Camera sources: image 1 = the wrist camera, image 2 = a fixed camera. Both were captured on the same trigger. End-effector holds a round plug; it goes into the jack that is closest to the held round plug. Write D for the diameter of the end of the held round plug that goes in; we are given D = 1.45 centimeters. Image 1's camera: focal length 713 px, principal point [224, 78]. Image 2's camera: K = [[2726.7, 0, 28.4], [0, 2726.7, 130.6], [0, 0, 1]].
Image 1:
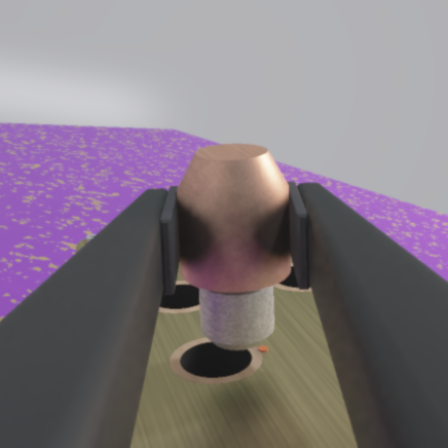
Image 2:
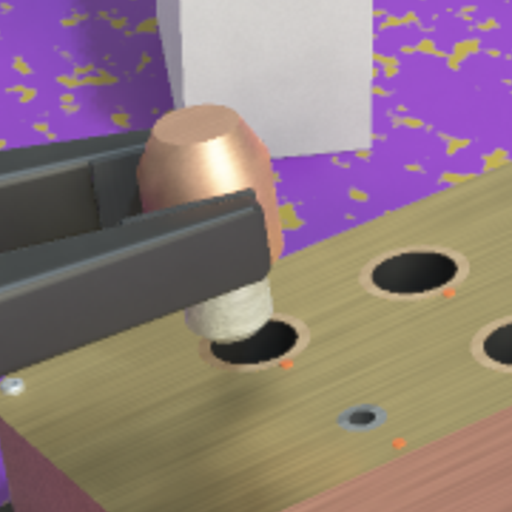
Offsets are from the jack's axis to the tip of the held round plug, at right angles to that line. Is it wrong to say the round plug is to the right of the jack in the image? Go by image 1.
No
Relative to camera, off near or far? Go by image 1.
Near
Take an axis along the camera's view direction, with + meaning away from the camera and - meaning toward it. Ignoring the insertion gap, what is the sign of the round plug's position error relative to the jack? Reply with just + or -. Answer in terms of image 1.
-
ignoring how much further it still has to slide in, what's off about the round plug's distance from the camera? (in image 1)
it's too close
